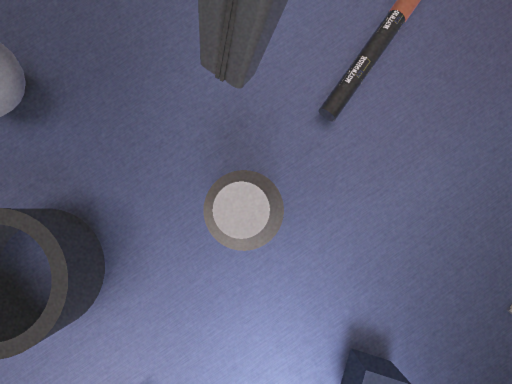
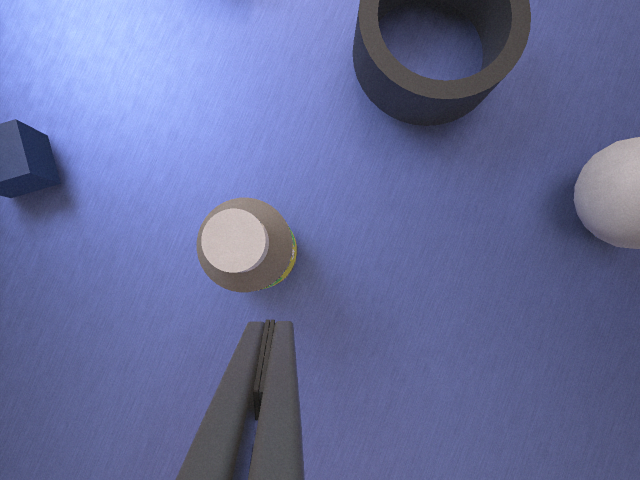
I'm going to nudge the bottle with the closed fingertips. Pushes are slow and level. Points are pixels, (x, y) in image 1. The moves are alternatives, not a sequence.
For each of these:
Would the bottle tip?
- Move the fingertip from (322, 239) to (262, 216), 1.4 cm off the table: No.
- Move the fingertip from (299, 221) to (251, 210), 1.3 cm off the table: No.
